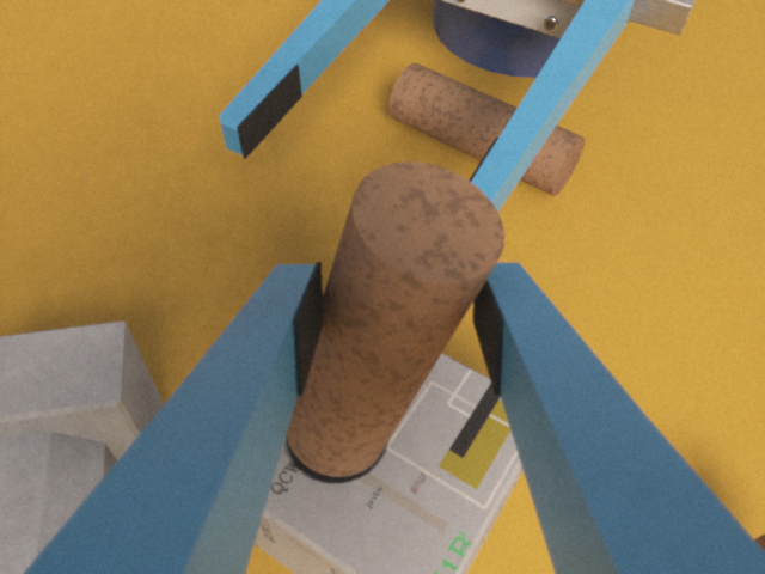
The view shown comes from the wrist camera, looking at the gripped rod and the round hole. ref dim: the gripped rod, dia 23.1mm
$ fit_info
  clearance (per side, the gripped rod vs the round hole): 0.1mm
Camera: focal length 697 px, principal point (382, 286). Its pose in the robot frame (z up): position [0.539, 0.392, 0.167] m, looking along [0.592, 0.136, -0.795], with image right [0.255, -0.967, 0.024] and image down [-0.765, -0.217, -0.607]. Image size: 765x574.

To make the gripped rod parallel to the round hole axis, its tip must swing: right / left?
right

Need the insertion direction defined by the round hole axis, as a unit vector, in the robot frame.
[0.00, 0.00, -1.00]

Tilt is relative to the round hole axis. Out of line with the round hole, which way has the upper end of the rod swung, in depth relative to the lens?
Toward the lens

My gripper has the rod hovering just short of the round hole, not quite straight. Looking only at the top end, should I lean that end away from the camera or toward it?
Away from the camera.

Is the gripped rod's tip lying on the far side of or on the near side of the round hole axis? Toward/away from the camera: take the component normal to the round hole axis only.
near side

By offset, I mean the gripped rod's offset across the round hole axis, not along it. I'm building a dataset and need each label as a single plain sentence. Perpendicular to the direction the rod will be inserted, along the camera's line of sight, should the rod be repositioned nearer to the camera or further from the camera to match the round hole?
It should be repositioned further from the camera.

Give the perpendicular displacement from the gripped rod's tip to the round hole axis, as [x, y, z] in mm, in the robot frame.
[0.7, 0.5, 0.0]

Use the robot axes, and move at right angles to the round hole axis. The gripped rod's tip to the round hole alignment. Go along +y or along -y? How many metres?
+y, 0.0005 m

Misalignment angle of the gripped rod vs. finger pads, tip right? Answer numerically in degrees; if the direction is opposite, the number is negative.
-15

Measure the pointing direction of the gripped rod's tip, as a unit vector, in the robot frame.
[-0.04, 0.21, -0.98]
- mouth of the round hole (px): (336, 432)
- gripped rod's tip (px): (336, 427)
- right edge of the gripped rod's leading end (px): (385, 427)
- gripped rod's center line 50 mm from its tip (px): (392, 302)
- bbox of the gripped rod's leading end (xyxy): [285, 381, 386, 476]
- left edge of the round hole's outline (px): (285, 436)
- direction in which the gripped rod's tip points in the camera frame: [-0.24, 0.58, 0.78]
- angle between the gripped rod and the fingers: 56°
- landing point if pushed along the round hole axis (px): (337, 435)
